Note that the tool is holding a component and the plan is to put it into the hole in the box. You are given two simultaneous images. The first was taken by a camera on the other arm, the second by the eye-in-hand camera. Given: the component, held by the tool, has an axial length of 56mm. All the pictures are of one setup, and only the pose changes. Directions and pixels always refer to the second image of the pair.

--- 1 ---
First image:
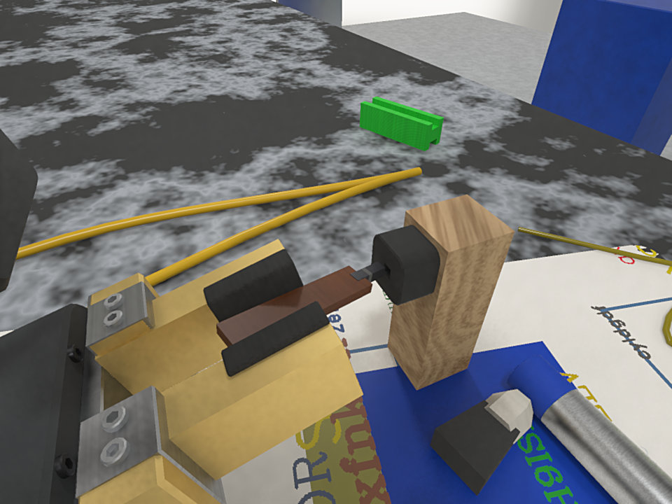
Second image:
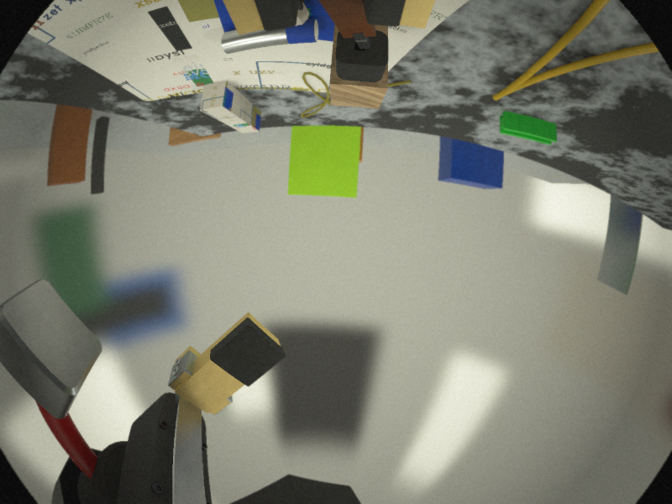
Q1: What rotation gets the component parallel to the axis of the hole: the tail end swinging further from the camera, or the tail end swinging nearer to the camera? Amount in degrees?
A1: 9° further

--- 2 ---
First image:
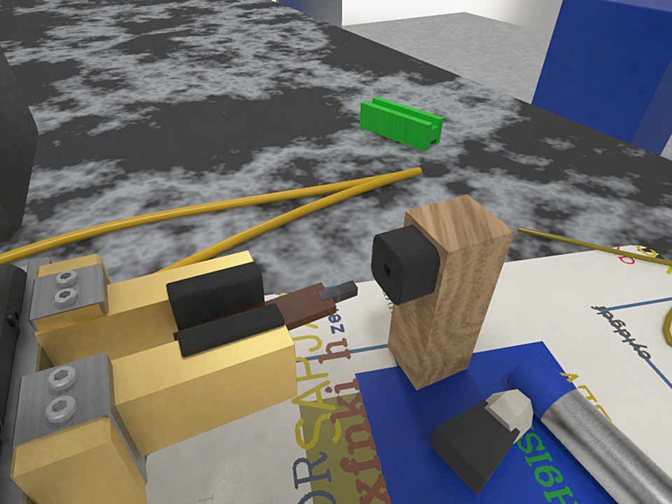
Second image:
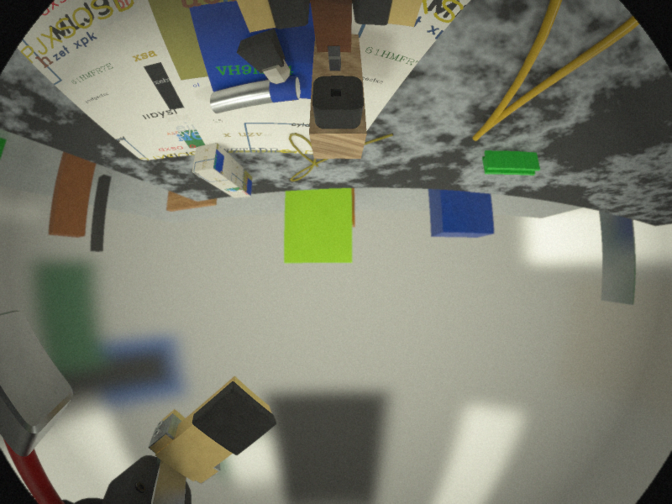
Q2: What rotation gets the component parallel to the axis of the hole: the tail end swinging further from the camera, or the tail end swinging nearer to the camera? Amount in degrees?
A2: 1° nearer
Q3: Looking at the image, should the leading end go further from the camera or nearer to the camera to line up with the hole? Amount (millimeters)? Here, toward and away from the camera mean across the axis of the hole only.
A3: 3 mm nearer
